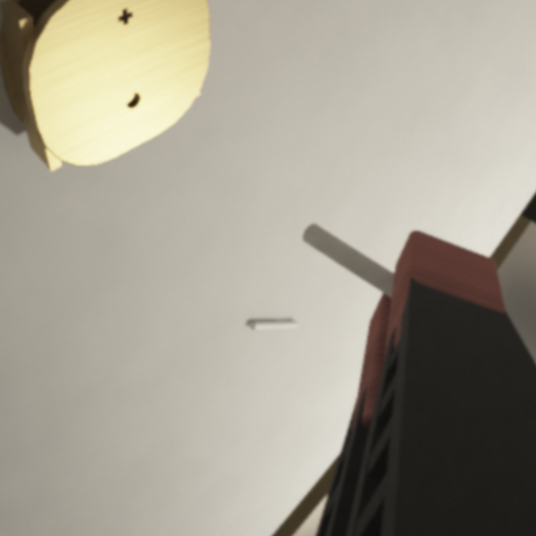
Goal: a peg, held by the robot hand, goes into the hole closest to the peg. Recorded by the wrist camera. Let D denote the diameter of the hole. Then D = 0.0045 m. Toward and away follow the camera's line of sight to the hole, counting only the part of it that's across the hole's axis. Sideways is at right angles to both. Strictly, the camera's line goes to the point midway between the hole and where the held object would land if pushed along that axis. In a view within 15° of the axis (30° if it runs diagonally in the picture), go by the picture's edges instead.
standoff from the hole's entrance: 62.7 mm
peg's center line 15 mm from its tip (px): (372, 273)
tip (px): (308, 231)
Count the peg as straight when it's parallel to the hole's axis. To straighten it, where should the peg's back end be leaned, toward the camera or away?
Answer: It should be leaned toward the camera.
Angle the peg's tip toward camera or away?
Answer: away
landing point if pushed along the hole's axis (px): (122, 93)
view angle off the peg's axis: 67 degrees
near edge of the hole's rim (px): (128, 96)
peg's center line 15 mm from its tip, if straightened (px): (370, 274)
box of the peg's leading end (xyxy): [301, 222, 314, 240]
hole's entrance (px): (133, 100)
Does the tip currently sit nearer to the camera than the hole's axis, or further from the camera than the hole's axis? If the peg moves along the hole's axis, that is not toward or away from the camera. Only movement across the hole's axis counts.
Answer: nearer
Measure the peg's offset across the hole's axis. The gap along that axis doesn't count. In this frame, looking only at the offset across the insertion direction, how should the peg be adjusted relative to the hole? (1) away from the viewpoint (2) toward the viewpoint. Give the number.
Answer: 1
